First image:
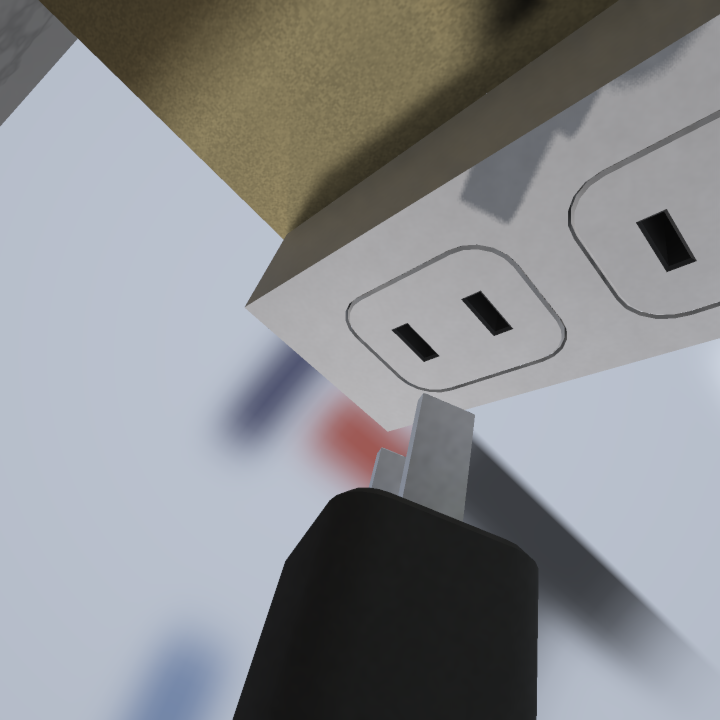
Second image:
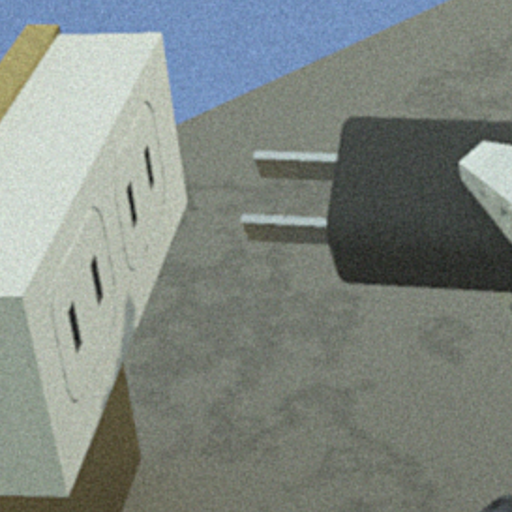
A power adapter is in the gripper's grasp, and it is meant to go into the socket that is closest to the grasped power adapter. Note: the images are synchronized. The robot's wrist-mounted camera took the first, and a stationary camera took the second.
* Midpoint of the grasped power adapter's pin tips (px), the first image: (423, 432)
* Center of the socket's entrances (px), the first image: (449, 329)
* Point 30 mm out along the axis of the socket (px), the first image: (404, 521)
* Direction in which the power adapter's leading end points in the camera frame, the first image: [0.23, -0.70, 0.67]
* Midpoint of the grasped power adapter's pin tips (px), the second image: (250, 195)
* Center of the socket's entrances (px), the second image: (140, 185)
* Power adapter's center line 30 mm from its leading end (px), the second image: (424, 203)
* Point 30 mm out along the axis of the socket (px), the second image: (312, 185)
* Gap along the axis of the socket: 19.3 mm
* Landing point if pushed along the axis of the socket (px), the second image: (140, 195)
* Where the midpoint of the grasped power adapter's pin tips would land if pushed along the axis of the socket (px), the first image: (449, 320)

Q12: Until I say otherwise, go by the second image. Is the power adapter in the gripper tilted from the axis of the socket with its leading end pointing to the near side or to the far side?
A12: Far side

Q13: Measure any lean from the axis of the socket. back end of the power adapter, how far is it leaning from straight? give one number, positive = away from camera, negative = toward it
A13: -3°

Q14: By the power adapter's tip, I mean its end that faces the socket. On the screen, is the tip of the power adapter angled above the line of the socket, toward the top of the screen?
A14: Yes

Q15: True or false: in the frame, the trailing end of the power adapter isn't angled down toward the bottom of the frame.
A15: False

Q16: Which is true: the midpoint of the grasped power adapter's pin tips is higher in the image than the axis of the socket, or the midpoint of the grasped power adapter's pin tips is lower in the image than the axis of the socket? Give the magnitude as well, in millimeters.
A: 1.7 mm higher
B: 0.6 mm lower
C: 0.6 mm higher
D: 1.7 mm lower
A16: D

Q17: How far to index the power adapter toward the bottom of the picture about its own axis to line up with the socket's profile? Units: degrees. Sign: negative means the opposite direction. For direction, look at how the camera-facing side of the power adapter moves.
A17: -28

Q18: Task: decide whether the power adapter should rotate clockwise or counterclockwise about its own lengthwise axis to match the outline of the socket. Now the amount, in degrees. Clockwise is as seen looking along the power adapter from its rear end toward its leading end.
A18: Clockwise, 28°

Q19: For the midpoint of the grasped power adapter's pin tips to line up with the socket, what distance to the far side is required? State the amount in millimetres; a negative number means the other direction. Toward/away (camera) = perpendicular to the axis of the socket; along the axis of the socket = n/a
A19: 0.2

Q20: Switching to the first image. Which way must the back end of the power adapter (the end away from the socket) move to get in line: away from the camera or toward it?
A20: Away from the camera

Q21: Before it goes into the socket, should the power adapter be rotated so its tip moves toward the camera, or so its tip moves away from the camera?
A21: It should be rotated so its tip moves toward the camera.
